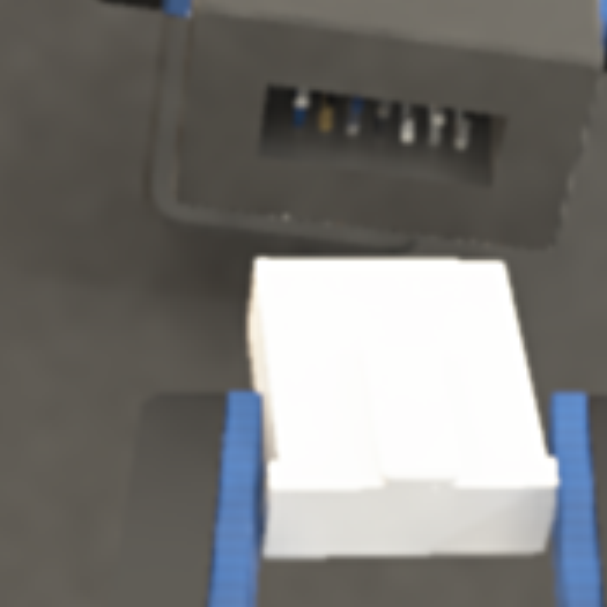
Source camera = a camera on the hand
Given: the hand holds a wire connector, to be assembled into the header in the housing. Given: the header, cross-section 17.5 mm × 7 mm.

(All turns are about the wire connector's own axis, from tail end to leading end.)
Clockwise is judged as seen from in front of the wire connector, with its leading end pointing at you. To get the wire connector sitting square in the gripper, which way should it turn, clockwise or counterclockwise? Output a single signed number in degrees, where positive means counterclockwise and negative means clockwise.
-7.8
